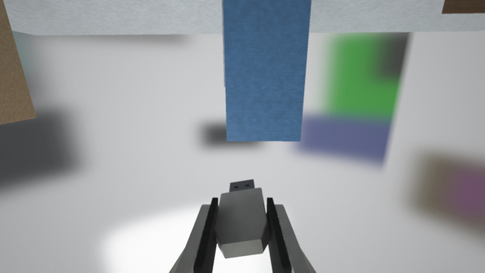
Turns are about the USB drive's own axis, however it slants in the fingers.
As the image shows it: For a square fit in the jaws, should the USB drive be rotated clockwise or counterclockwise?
clockwise
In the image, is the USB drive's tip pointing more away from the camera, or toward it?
away
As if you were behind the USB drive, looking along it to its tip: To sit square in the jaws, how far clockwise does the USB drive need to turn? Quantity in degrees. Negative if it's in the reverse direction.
10
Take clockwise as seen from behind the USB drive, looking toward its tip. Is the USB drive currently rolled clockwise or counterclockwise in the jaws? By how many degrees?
10° counterclockwise
